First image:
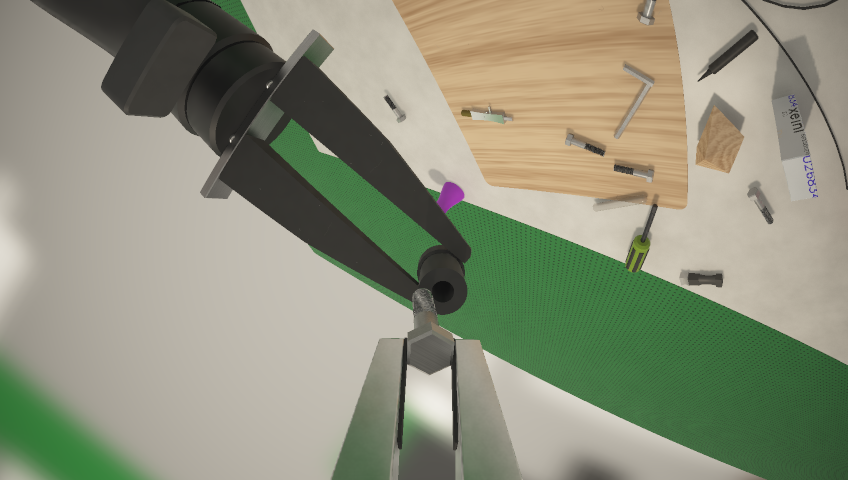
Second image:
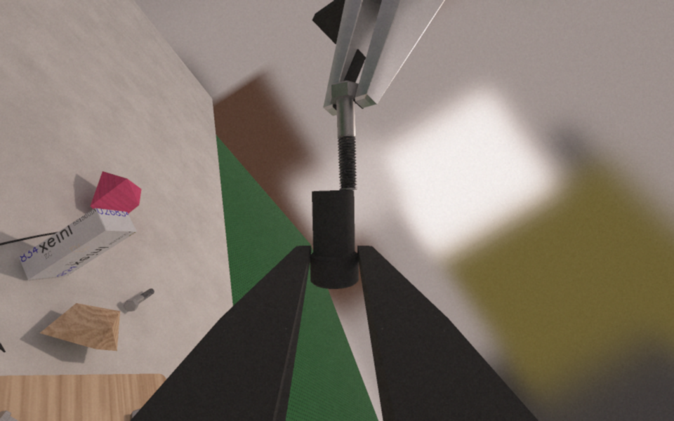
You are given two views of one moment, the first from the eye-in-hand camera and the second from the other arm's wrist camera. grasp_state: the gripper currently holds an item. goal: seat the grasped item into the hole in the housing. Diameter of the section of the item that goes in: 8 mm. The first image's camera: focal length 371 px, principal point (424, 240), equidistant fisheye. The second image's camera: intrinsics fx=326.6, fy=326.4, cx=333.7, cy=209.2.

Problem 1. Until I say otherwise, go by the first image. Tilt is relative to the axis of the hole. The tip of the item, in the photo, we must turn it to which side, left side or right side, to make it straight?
right
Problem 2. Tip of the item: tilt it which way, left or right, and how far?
4.2° to the right
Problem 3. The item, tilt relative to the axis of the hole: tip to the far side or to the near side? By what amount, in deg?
Near side, 2.6 degrees
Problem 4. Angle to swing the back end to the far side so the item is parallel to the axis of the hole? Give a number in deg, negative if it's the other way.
-2.6
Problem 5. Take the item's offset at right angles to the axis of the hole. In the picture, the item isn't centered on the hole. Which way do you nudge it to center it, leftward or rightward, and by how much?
Rightward, 8 mm
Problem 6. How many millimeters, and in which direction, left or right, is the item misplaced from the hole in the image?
8 mm, left
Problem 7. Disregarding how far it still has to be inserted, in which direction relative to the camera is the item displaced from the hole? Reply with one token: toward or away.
away
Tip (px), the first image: (422, 297)
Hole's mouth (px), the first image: (442, 291)
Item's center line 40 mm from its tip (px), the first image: (429, 347)
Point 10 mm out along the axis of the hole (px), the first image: (443, 300)
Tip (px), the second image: (348, 189)
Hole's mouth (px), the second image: (332, 190)
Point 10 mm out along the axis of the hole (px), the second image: (332, 167)
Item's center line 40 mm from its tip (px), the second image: (345, 95)
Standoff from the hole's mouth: 0 mm
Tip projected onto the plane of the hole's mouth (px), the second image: (348, 190)
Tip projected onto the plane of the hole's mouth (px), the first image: (422, 297)
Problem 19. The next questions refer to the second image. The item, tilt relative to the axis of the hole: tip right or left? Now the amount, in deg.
Right, 0.8 degrees
